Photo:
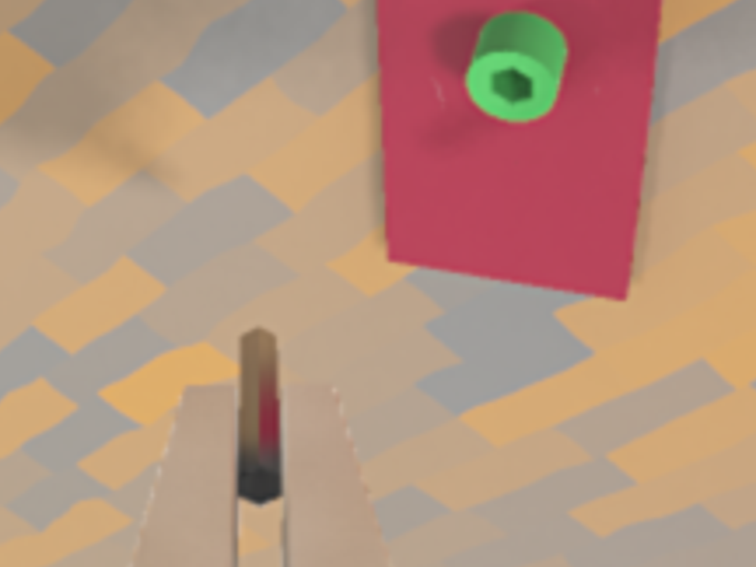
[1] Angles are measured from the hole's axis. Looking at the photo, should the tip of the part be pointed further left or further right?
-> It should be pointed further right.
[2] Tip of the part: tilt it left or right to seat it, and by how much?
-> Right by 10°
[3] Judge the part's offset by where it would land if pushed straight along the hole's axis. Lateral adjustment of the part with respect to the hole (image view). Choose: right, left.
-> Right
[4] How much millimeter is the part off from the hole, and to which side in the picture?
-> 16.9 mm to the left
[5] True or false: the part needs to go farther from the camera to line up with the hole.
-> False
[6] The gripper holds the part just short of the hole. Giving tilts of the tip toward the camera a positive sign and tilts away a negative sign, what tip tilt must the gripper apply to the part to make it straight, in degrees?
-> +31°
